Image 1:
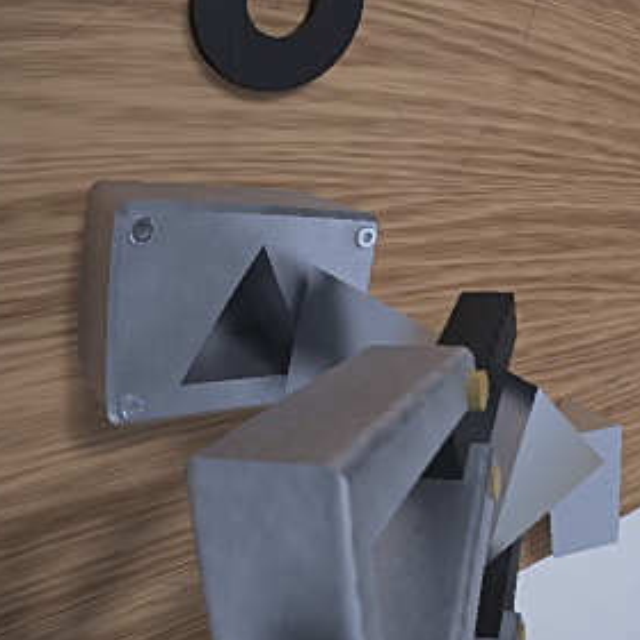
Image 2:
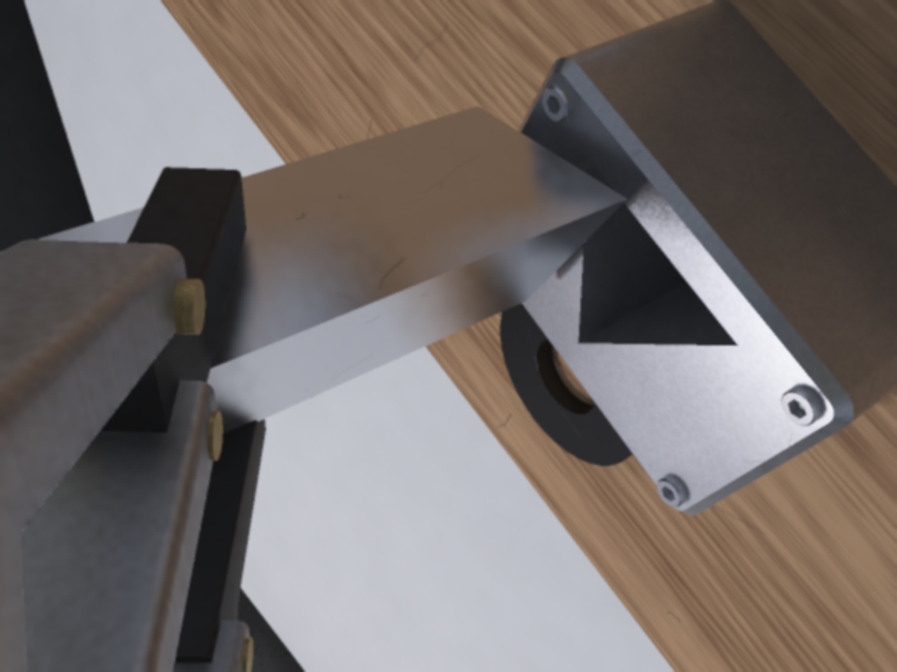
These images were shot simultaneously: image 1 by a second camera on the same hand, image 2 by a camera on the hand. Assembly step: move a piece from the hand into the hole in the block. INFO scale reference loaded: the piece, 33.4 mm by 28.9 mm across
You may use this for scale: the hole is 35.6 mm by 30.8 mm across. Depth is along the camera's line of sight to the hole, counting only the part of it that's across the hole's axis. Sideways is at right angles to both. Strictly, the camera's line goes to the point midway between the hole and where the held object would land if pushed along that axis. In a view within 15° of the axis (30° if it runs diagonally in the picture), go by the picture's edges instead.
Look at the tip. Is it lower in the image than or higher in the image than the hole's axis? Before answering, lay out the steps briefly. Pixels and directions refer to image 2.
Tip at (539, 203), hole at (630, 284)
Gap along the axis ≈ 4.5 mm
Pushed straight in, it lands at (560, 194)
Its miss has a component of 111.5 px toward the top of the picture
Scale that way ≈ 6.37 px/mm
Offset = 111.5 / 6.37 = 17.5 mm
Answer: Higher
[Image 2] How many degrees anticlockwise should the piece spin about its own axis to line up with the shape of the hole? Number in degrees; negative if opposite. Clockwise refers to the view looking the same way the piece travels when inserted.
-25
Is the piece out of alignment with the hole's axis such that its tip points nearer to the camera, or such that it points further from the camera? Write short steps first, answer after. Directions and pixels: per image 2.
Tip at (539, 203)
50 mm back along its center line: (255, 313)
If it were straight, that would be at (260, 332)
The difference has a component of 3.4 px nearer to the camera
At about 2.48 px/mm, that's 3.4 / 2.48 = 1.4 mm
Its back end leans asin(1.4 / 50) = 2° that way, so its tip points further from the camera
Answer: Further
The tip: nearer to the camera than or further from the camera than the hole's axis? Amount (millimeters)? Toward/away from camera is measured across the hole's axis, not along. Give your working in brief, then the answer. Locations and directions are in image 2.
Image 2: tip at (539, 203), hole at (630, 284)
Image 1: tip at (329, 336), hole at (253, 334)
Let g be the gap along the axis, d the offset away from image 2's camera, and s the offset downward in image 2
s ≈ -17.5 mm
In image 2 it looks 6.1 mm out along the axis: 0.77 g + 0.63 d + 0.05 s = 6.1
In image 1 it looks -10.5 mm across the axis (down is positive): -0.95 d + 0.3 s = -10.5
Solving: g = 4.5 mm, d = 5.5 mm
Answer: 5.5 mm further
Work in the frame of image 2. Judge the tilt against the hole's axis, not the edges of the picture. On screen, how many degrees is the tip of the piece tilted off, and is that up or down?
3°, down
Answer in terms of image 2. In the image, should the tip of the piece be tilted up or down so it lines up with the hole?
up
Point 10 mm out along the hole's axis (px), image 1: (271, 348)
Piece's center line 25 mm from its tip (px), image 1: (390, 376)
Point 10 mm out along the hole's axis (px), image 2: (583, 309)
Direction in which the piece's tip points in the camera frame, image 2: [0.79, -0.36, 0.50]
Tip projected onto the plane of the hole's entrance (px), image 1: (320, 331)
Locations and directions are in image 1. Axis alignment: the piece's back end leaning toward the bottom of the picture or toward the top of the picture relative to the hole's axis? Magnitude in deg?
1° down
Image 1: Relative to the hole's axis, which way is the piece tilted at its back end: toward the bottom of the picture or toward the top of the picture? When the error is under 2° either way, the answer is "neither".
neither
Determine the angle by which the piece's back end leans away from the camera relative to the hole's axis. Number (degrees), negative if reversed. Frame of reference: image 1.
3
